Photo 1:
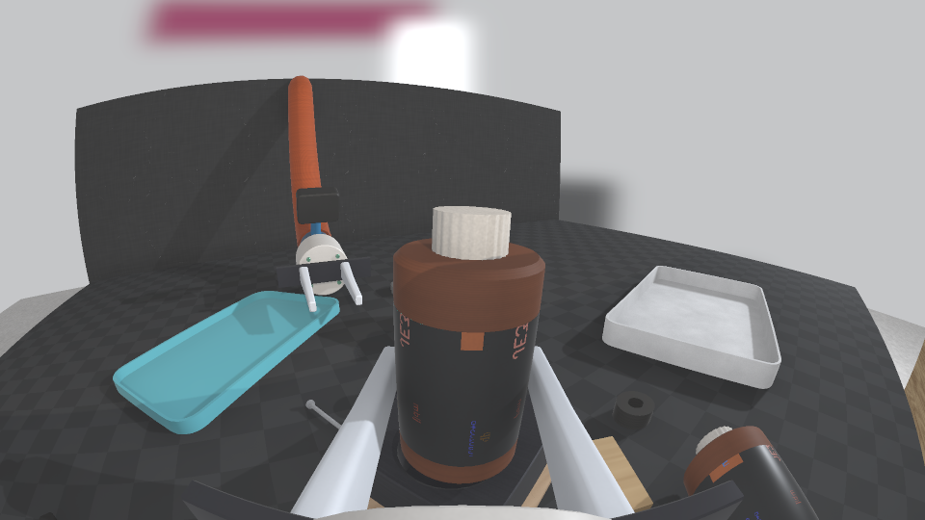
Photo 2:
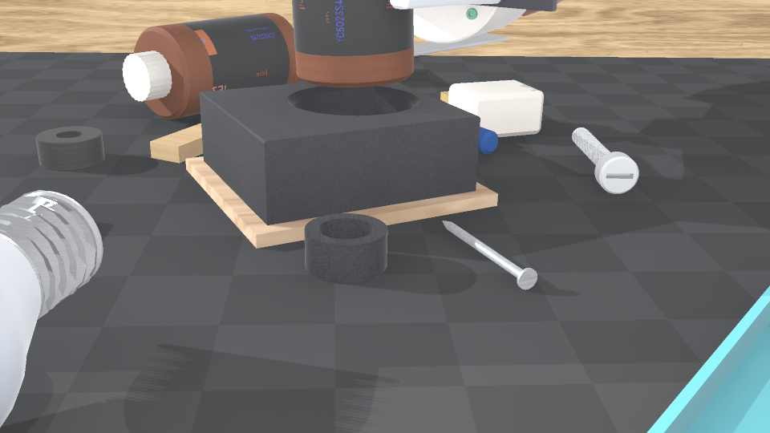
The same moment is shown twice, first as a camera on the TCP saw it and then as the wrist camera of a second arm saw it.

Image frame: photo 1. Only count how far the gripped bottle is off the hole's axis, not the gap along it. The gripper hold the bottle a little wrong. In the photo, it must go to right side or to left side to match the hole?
Left side

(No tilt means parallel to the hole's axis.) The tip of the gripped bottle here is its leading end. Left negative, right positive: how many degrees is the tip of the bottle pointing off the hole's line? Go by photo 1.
-2.9°

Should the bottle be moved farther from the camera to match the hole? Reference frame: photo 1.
Yes
